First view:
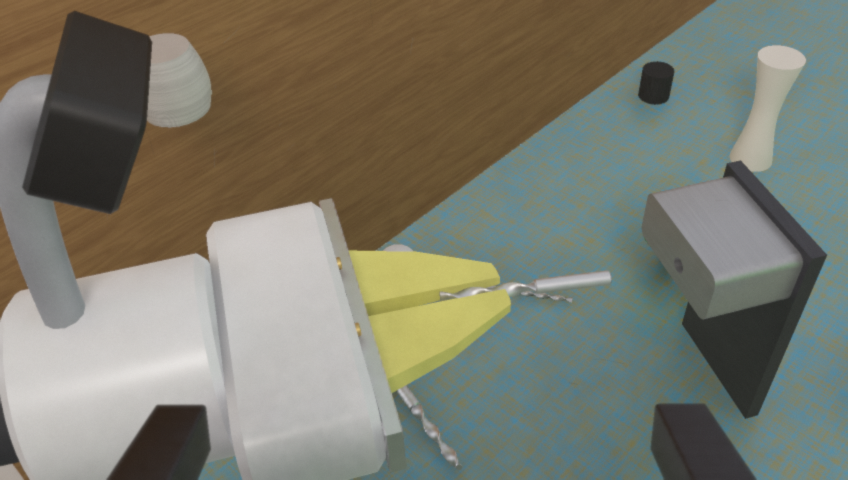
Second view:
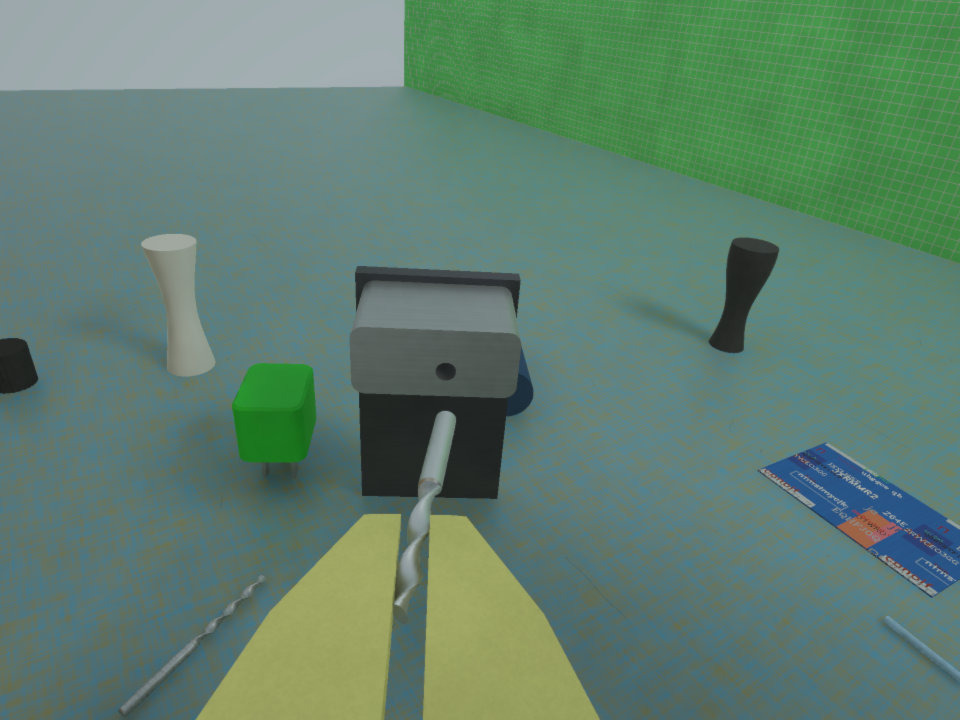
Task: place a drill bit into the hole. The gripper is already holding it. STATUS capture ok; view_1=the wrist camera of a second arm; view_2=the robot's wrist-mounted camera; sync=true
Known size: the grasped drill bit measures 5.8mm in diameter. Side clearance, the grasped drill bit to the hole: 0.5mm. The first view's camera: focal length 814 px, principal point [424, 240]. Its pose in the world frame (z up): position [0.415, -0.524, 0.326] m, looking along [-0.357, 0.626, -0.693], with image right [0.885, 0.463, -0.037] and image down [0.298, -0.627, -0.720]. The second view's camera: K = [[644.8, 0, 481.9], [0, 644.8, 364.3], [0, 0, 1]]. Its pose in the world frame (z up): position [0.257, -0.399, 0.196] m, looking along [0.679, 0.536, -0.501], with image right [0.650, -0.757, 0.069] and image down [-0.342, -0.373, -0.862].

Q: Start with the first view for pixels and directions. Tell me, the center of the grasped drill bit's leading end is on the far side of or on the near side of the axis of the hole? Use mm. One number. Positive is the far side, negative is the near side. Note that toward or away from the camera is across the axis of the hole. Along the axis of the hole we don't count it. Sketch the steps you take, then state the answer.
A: The first view: leading end at [609, 277], hole at [678, 265]
The second view: leading end at [446, 418], hole at [445, 371]
Let g be the gap along the axis, d the offset away from the first view's camera, and s the offset downward in the first view
s ≈ -1.6 mm
In the first view it looks 26.3 mm out along the axis: 0.9 g + 0.44 d = 26.3
In the second view it looks 0.2 mm across the axis (right is positive): -0.66 d + 0.75 s = 0.2
Solving: g = 30.3 mm, d = -2.1 mm
Answer: -2.1
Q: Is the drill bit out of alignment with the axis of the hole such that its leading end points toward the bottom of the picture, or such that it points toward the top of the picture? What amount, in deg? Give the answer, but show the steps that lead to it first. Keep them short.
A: Leading end at [609, 277]
50 mm back along its center line: [485, 292]
If it were straight, that would be at [489, 306]
The difference has a component of 14.0 px toward the top of the picture
At about 2.6 px/mm, that's 14.0 / 2.6 = 5.4 mm
Its back end leans asin(5.4 / 50) = 6° that way, so its leading end points toward the bottom of the picture
Answer: 6° down
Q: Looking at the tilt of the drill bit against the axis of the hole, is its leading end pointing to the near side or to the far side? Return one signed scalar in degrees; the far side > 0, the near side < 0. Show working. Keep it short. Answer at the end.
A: If it were straight, the drill bit would be seen about 68° from end-on
It's seen about 73° from end-on
Its back end leans 73 - 68 = 5° to the far side, so its leading end points to the near side
Answer: -5
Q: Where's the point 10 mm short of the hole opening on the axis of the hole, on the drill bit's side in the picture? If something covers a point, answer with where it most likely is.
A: [655, 270]
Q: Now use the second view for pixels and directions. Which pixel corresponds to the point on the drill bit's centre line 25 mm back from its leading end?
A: [432, 474]
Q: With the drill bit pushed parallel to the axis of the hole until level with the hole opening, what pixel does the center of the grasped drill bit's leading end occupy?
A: [446, 364]
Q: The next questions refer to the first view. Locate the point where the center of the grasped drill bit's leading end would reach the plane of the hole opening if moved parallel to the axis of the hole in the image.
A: [679, 260]
